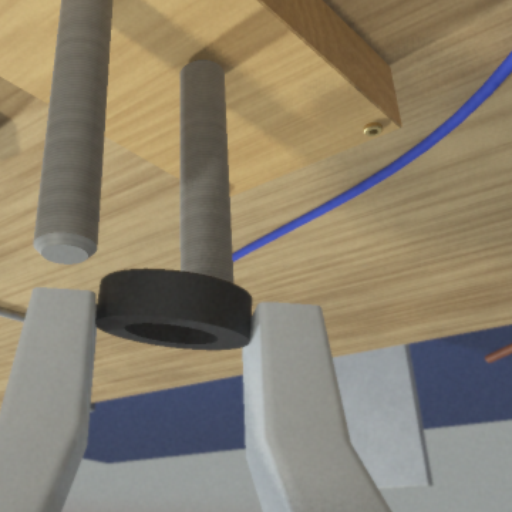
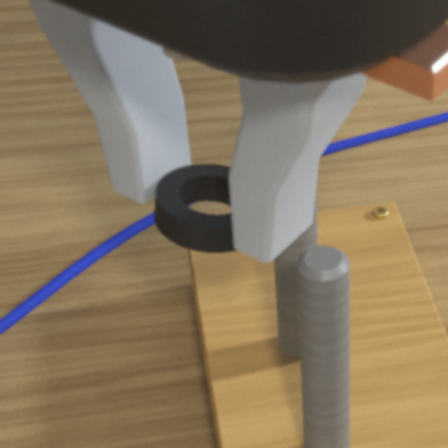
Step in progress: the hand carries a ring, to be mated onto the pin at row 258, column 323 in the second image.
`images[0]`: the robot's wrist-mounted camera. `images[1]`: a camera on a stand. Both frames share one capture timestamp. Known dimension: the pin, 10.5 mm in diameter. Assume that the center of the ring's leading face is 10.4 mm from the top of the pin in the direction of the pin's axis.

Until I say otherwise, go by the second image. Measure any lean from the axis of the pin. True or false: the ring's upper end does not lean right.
false
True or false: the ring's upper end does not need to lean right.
true
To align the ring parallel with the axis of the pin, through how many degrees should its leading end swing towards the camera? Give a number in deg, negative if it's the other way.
-3
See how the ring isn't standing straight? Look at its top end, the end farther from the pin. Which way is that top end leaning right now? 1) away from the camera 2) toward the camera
1
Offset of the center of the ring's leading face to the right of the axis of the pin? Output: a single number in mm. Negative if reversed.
-21.3
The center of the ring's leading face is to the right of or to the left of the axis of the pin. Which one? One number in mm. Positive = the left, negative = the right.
21.3
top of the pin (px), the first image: (64,254)
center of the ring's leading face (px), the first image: (175,290)
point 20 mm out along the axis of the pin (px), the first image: (53,378)
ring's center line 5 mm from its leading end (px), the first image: (171,326)
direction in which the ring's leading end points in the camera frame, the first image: [0.13, -0.92, 0.38]
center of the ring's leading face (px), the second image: (210,220)
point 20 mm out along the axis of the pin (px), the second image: (321,177)
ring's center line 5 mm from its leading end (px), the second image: (212,199)
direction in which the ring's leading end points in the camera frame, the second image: [-0.20, 0.82, 0.54]
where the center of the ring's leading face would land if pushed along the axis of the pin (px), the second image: (214,261)
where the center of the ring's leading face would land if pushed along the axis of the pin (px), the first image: (175,223)
